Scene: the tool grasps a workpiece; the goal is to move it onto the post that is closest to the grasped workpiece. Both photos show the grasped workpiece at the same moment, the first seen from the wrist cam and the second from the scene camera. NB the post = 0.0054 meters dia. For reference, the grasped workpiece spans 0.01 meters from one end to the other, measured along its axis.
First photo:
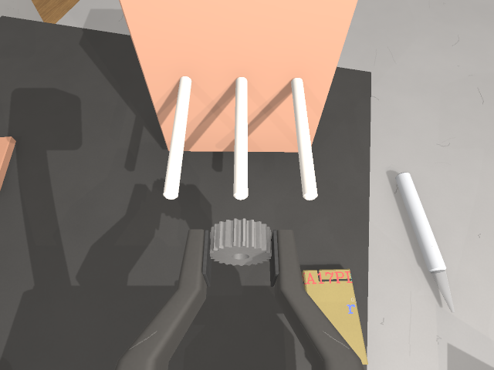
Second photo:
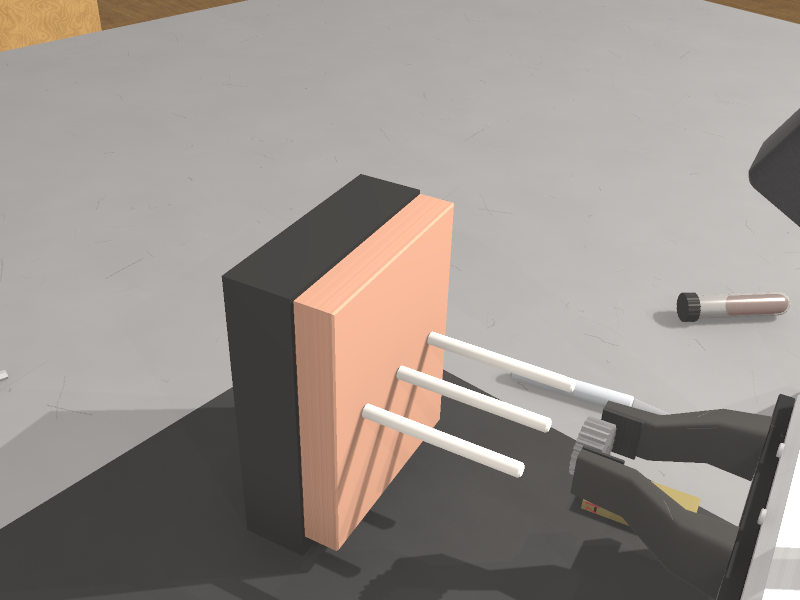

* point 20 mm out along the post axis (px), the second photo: (603,445)
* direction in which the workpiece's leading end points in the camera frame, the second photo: [-0.87, -0.28, 0.40]
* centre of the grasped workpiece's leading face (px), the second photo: (580,444)
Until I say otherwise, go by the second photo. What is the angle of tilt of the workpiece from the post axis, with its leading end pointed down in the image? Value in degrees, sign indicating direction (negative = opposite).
0.1
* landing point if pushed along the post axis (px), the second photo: (548,433)
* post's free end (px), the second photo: (549,426)
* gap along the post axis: 12 mm
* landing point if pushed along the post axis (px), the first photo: (241,201)
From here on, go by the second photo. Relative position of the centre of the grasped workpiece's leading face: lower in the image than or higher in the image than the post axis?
lower
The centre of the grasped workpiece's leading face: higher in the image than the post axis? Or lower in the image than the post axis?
lower
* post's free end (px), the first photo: (240,197)
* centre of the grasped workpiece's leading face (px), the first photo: (240,231)
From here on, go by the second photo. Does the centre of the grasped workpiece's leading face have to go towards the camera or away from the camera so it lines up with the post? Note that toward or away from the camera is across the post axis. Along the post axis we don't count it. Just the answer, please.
towards
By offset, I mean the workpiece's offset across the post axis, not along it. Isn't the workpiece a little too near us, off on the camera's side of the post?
No
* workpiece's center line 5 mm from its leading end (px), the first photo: (240,244)
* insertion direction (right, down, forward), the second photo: [-0.88, -0.29, 0.39]
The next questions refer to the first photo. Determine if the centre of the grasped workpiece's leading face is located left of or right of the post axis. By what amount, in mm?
0 mm
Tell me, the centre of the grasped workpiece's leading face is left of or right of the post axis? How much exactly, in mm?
0 mm
